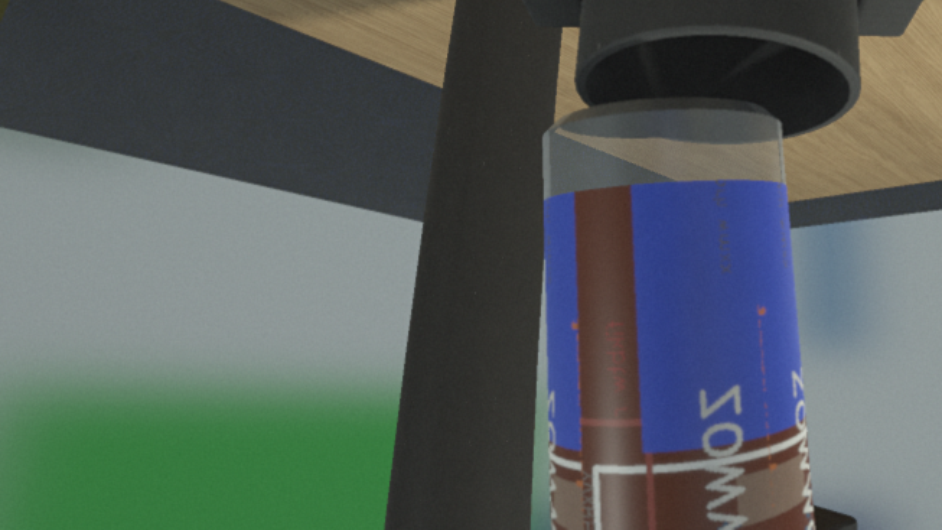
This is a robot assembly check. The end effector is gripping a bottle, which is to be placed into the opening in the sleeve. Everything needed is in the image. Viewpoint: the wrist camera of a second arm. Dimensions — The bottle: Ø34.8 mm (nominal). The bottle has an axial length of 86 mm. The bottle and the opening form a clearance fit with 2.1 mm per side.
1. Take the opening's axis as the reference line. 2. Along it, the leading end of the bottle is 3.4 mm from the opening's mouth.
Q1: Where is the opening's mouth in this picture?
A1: [718, 96]

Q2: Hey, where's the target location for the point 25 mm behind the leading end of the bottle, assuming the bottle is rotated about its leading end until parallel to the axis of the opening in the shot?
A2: [653, 291]

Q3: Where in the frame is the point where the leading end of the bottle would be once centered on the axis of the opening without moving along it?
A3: [717, 118]

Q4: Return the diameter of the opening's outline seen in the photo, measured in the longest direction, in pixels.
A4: 265

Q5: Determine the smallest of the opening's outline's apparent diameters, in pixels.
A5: 107

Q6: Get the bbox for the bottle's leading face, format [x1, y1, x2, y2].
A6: [557, 97, 766, 138]

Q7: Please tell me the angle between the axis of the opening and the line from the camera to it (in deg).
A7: 66

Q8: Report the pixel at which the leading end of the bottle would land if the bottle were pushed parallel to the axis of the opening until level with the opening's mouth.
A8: [664, 99]

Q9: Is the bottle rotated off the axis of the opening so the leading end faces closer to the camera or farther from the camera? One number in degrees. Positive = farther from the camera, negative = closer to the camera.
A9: -11

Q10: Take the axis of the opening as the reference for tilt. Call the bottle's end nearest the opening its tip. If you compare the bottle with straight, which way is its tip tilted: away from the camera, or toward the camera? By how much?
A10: Toward the camera, 11 degrees

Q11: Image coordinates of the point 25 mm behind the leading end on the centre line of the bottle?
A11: [672, 292]

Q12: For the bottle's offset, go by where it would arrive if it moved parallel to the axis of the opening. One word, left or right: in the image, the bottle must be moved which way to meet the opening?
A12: right

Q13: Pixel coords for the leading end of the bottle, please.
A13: [663, 120]

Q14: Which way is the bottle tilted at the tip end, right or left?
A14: Left
